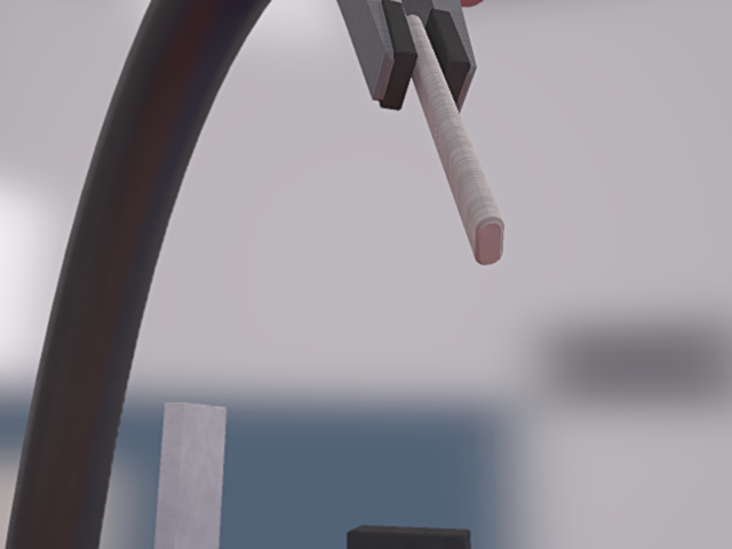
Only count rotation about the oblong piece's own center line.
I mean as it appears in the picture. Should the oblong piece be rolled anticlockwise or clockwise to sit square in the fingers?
clockwise
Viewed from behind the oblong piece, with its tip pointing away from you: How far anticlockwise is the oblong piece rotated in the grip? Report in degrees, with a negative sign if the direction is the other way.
-19
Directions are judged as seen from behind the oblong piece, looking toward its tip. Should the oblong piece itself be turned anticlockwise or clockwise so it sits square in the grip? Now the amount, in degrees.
anticlockwise, 19°
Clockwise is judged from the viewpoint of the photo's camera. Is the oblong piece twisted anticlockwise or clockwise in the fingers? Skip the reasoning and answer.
anticlockwise
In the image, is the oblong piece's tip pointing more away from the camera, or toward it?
toward
